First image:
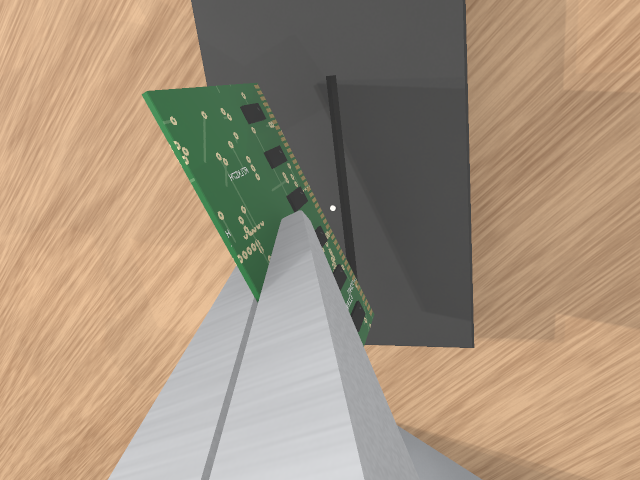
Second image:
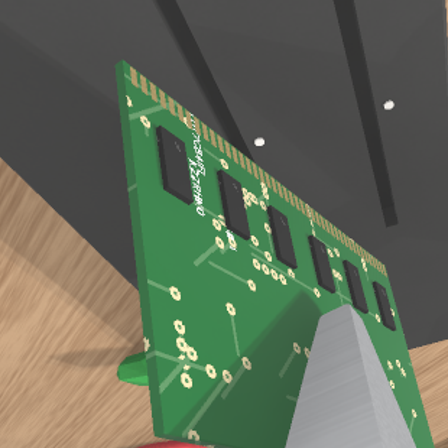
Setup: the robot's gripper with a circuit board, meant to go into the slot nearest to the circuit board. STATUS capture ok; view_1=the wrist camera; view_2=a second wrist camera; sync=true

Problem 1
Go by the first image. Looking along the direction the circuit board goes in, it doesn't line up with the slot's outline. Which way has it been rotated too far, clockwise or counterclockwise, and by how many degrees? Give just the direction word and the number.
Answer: counterclockwise 20.3

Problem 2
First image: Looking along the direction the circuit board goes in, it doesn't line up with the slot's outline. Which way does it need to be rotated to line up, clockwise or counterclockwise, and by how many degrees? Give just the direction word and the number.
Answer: clockwise 20.3

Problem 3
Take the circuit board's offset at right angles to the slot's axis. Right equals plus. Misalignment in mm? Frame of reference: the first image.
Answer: -7.5 mm

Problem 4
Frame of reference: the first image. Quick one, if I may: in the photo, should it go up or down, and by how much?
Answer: Down, 3.1 mm
